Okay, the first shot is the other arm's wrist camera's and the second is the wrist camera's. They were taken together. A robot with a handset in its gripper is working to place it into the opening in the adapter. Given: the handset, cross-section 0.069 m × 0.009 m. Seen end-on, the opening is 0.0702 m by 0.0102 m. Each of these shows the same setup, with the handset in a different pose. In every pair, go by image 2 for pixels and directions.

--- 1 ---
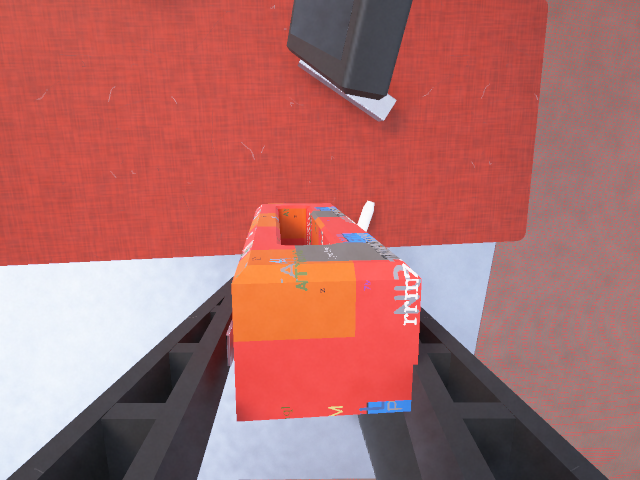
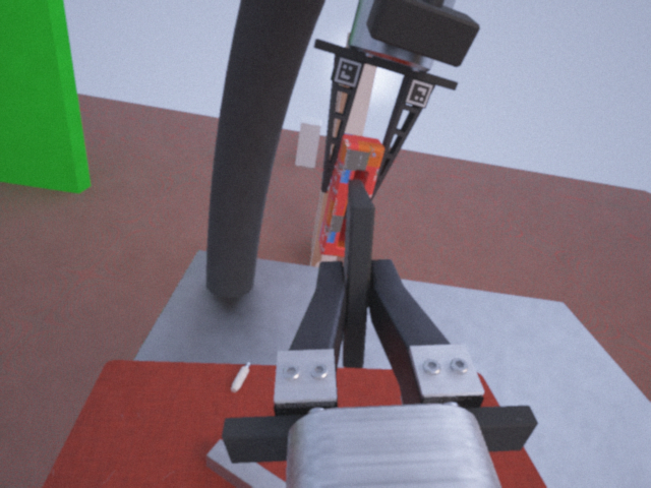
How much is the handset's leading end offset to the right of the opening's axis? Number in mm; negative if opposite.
-2.8

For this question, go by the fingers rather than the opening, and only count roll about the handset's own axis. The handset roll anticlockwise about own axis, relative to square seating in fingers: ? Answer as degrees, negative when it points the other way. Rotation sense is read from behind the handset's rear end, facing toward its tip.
-3.8

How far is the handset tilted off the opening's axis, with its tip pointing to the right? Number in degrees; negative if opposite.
1.7

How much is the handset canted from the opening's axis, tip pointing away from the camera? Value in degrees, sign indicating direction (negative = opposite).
20.2

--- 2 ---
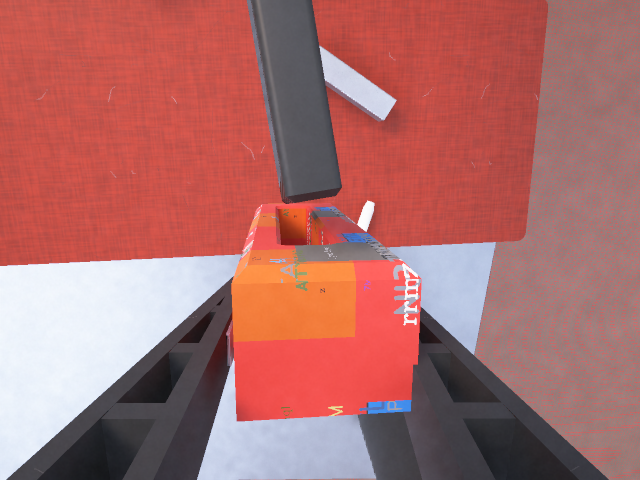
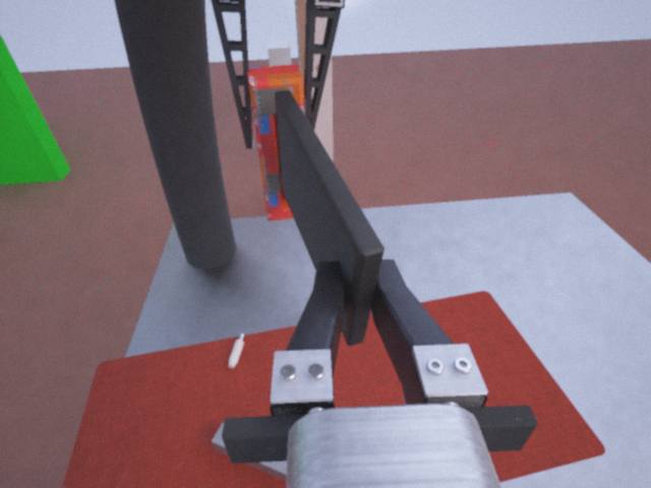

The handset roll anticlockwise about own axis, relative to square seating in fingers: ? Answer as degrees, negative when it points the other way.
-1.9

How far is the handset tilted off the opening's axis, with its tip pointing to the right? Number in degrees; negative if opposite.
-8.2

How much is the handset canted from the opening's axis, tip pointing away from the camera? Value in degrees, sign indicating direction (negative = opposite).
-7.2

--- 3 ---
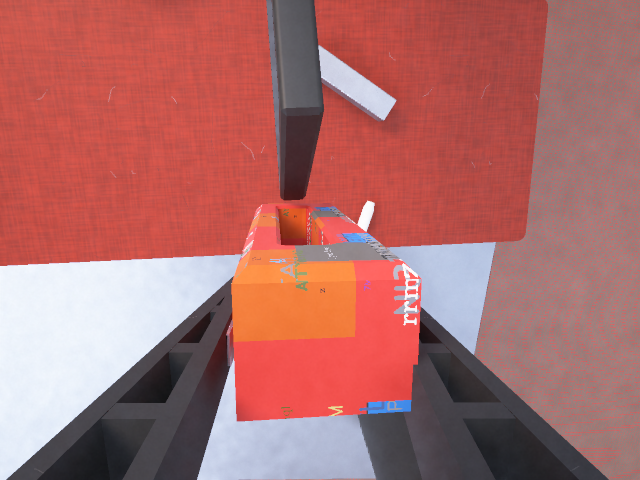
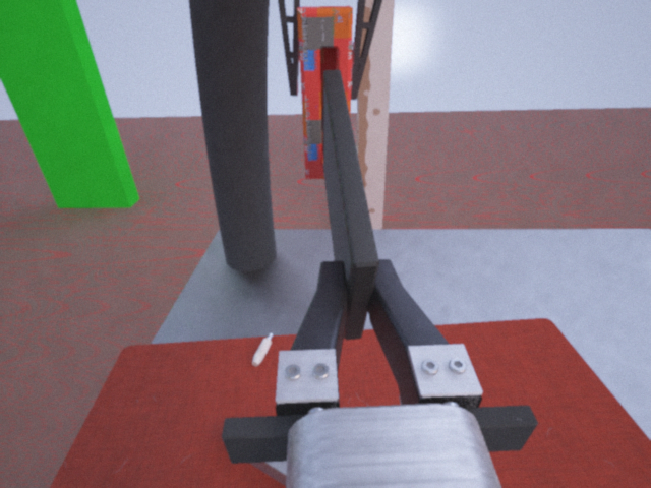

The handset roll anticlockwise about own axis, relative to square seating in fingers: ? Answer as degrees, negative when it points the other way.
-0.5

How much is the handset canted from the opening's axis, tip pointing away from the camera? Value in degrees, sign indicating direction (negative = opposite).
-20.5
